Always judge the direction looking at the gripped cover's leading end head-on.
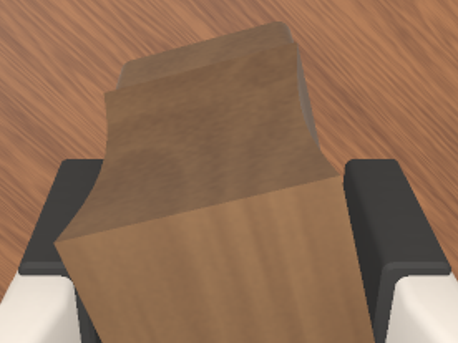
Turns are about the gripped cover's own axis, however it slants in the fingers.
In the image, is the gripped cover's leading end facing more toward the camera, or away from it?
Away
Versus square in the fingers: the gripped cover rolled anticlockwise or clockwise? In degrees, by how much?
Clockwise, 15°
